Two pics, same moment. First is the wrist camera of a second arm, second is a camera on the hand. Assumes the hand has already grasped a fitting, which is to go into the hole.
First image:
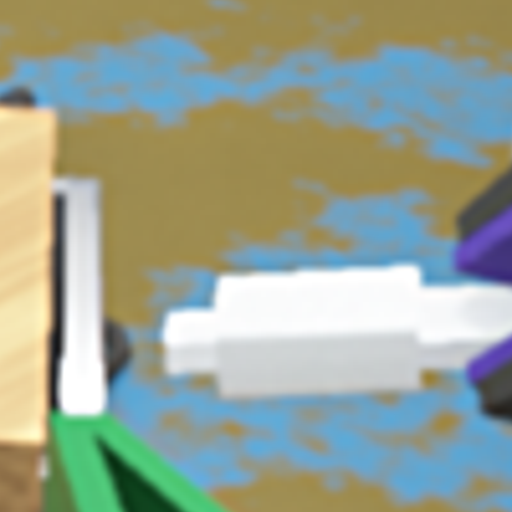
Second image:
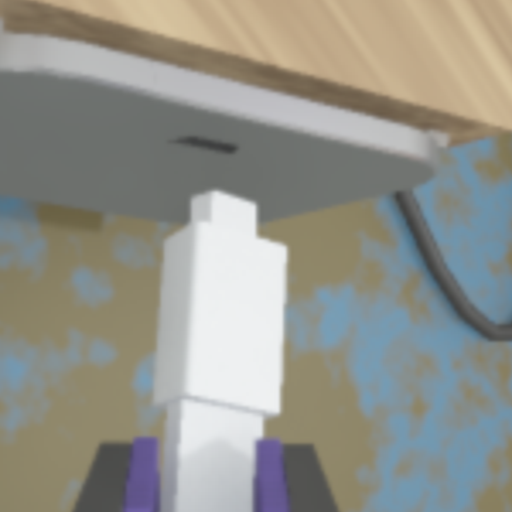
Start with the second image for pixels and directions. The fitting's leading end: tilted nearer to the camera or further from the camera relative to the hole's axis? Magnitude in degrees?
Further, 12 deg
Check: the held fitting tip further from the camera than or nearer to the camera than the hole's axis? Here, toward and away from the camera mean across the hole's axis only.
Nearer
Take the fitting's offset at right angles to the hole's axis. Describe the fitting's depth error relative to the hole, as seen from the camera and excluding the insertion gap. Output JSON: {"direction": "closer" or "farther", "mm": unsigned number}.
{"direction": "closer", "mm": 3}
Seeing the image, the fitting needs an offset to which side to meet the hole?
The left
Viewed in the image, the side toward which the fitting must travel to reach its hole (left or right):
Left
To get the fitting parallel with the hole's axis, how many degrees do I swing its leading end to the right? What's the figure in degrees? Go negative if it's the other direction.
-1
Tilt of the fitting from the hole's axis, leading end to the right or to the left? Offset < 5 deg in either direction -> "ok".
ok
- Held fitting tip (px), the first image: (168, 341)
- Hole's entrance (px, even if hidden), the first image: (93, 375)
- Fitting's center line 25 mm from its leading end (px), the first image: (449, 328)
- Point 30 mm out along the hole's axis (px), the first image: (417, 392)
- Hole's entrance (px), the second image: (208, 144)
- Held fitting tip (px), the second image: (228, 201)
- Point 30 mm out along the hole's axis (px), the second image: (193, 424)
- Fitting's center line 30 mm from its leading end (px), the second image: (211, 488)
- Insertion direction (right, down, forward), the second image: [0.05, -1.00, 0.06]
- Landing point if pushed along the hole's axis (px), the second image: (231, 137)
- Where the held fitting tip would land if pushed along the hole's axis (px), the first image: (96, 337)
